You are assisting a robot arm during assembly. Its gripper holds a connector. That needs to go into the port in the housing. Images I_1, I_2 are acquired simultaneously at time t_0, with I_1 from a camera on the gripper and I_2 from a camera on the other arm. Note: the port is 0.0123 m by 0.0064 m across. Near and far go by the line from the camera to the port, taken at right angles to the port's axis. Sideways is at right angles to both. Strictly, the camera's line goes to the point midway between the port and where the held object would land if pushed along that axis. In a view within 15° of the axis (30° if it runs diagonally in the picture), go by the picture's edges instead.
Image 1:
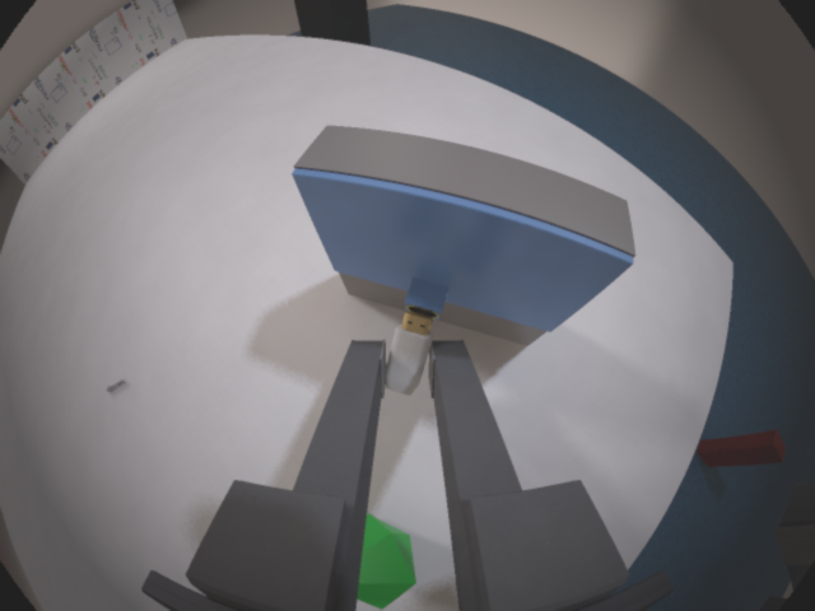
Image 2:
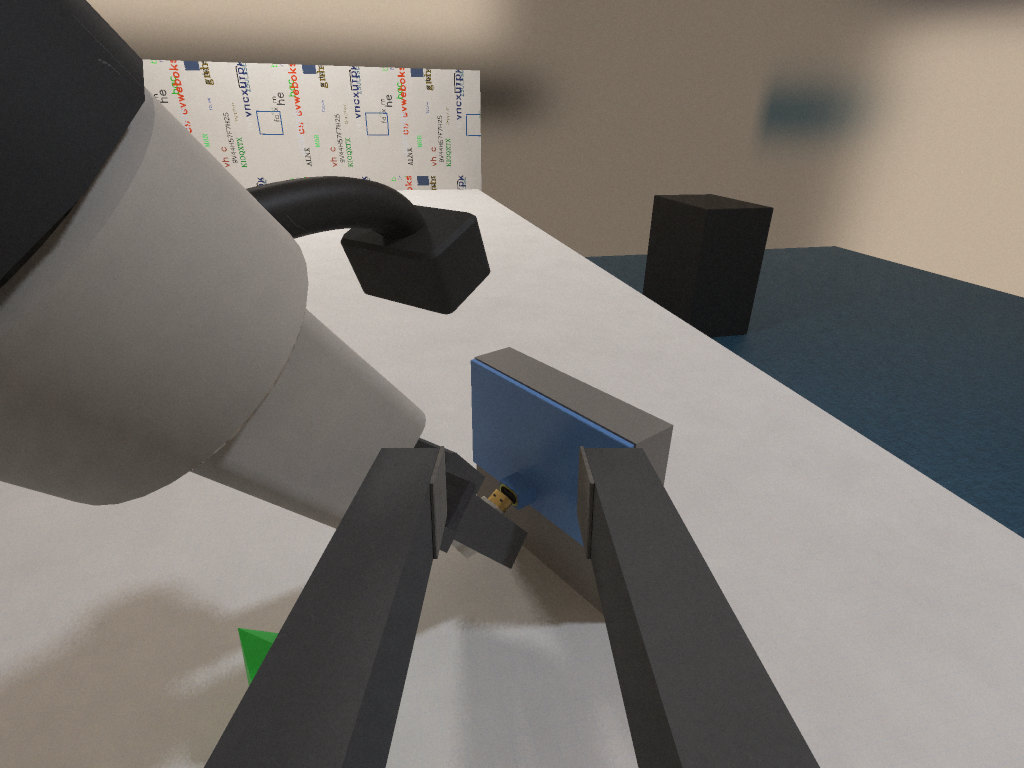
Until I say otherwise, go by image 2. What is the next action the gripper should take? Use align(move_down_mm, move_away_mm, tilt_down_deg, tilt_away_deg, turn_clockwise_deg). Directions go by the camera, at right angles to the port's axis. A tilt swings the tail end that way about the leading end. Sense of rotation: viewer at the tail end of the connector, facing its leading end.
align(0.5, -0.7, -23, -24, -1)
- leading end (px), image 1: [419, 315]
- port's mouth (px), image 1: [422, 311]
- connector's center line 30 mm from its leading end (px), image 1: [402, 379]
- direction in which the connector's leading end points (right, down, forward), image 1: [0.24, -0.95, -0.19]
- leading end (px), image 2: [504, 495]
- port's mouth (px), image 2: [508, 494]
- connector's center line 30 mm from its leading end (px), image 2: [464, 542]
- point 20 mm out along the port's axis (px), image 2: [476, 510]
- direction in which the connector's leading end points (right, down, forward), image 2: [0.66, -0.71, 0.25]
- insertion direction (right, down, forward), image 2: [0.78, -0.27, 0.57]
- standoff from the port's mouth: 1.7 mm
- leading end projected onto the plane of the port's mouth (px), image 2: [507, 494]
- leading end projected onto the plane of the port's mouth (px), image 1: [420, 311]
